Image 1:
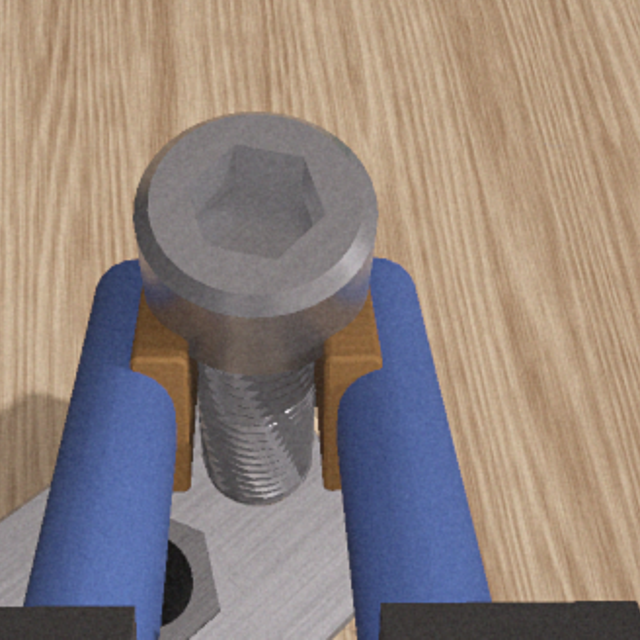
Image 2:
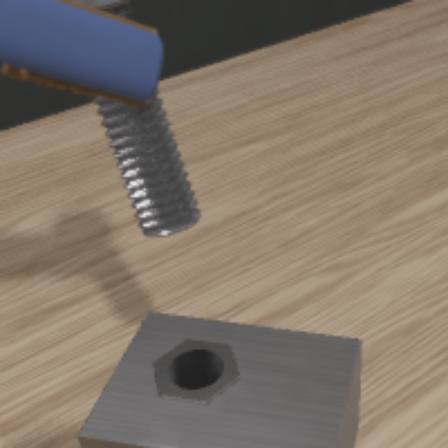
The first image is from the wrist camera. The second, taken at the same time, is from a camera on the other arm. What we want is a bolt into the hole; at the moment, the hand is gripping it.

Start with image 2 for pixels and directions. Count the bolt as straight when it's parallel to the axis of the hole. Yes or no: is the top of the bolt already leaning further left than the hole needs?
yes
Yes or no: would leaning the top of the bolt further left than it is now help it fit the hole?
no
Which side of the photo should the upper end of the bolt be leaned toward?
The right.
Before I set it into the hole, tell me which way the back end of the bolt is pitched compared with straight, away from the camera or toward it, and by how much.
Away from the camera by 16°
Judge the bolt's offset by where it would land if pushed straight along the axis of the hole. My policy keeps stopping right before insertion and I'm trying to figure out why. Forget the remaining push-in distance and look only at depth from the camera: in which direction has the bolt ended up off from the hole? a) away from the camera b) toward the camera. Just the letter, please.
b
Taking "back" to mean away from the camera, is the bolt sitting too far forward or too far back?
too far forward
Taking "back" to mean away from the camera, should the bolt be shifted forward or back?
back
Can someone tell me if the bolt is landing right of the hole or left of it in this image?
It's landing right of it.
